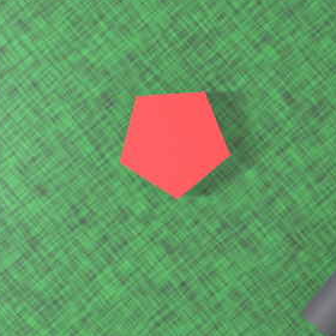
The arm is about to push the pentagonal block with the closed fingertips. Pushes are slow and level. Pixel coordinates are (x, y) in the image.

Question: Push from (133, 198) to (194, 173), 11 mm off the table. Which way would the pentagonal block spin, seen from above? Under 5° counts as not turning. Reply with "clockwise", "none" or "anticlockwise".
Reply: anticlockwise
